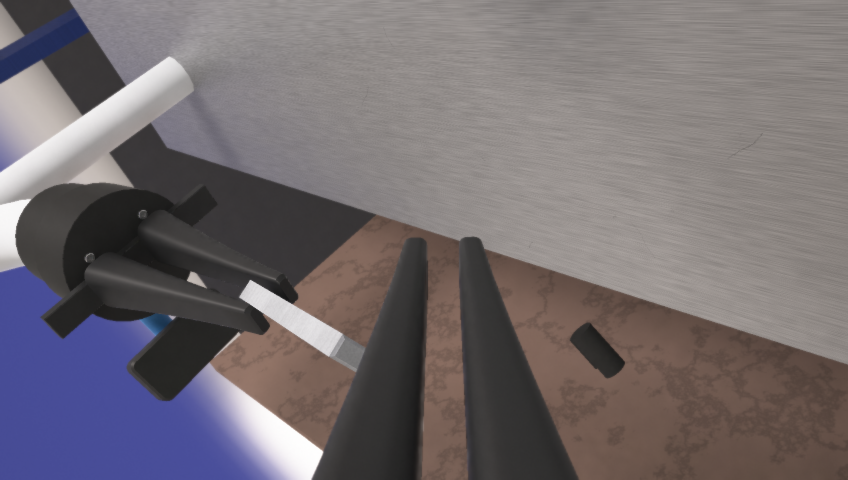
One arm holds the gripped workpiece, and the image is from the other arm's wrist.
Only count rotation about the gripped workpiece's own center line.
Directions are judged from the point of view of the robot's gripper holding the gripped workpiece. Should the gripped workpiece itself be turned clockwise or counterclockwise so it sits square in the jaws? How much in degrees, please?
counterclockwise, 19 degrees
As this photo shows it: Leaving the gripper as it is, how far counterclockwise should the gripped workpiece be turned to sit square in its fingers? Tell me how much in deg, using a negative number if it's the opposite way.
-19
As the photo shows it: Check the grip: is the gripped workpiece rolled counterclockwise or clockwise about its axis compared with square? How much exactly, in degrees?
counterclockwise, 19 degrees
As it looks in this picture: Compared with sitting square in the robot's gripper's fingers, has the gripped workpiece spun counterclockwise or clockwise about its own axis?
counterclockwise
